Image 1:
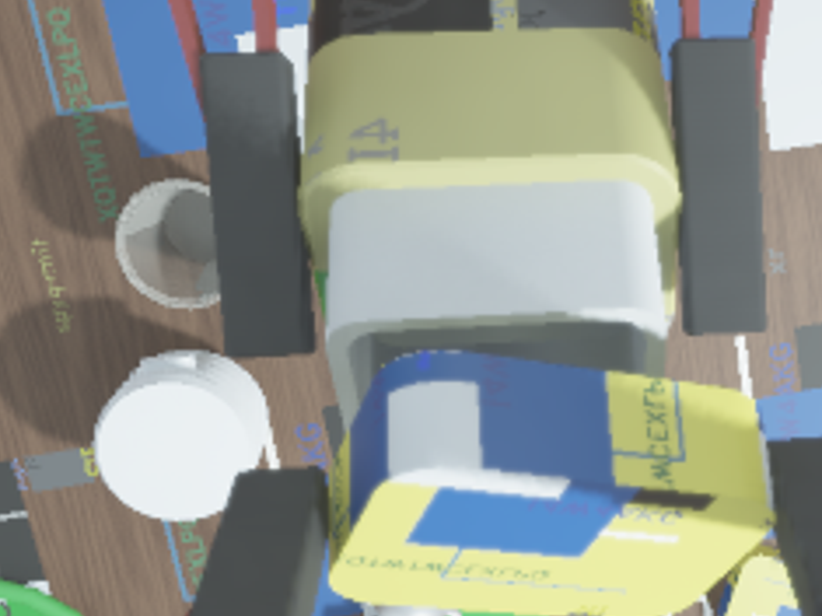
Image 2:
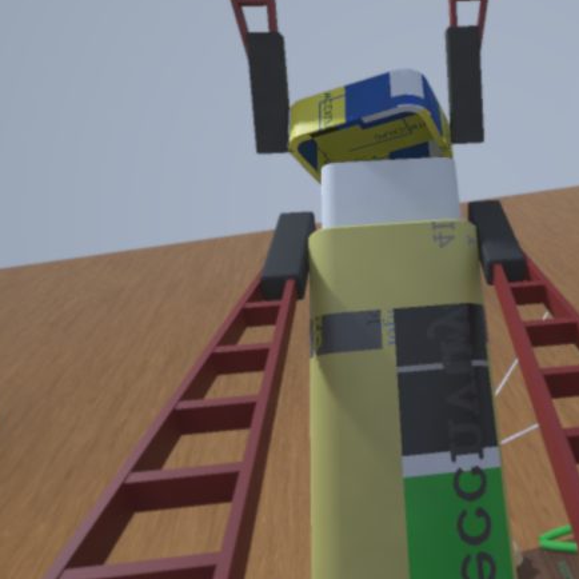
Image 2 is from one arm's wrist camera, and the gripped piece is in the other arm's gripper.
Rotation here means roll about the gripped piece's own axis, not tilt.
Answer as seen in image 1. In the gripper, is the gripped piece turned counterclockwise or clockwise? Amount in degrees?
21 degrees clockwise
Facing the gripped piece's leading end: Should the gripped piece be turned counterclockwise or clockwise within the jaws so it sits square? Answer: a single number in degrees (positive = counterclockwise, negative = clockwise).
-21
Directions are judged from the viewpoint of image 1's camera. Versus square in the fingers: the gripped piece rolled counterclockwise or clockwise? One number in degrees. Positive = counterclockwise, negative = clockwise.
-21
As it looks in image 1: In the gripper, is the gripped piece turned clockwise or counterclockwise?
clockwise
